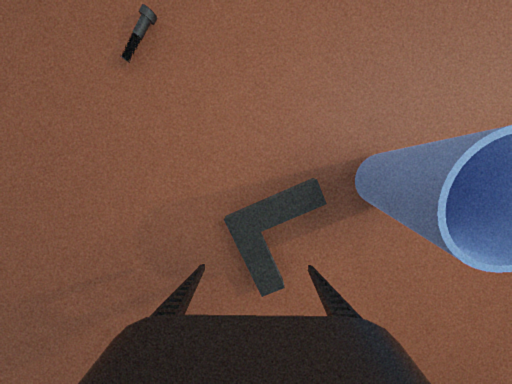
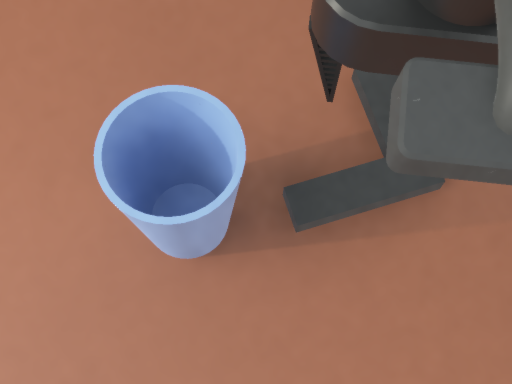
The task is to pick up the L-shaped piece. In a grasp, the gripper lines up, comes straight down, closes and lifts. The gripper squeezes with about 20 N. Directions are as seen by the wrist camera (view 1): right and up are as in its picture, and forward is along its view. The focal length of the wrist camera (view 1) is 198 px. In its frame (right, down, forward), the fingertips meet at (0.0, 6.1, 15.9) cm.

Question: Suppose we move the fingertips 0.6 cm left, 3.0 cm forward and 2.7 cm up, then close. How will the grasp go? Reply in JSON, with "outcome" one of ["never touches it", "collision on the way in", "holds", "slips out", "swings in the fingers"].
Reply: {"outcome": "holds"}
